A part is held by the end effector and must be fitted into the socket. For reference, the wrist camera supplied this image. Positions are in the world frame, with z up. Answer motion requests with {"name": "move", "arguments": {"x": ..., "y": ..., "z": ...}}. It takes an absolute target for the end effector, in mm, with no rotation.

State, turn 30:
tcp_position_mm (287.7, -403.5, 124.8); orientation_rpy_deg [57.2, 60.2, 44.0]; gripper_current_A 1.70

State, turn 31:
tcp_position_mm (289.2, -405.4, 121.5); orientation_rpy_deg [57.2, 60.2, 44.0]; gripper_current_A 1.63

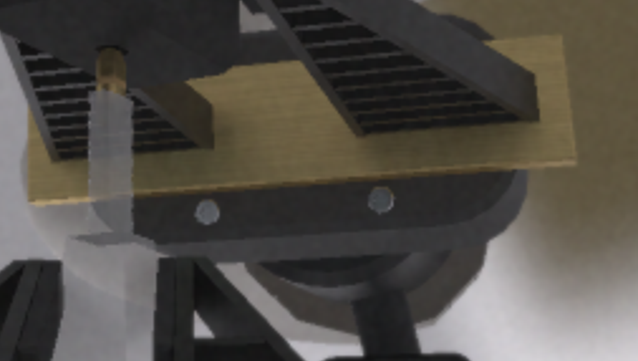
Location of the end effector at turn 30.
(287.7, -403.5, 124.8)
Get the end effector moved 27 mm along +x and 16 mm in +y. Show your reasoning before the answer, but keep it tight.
Now at (289.2, -405.4, 121.5)
Move by (27.0, 16.0, 0.0)
x: 289.2 + 27.0 = 316.2
y: -405.4 + 16.0 = -389.4
z: 121.5 + 0.0 = 121.5
=> {"name": "move", "arguments": {"x": 316.2, "y": -389.4, "z": 121.5}}
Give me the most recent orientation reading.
[57.2, 60.2, 44.0]
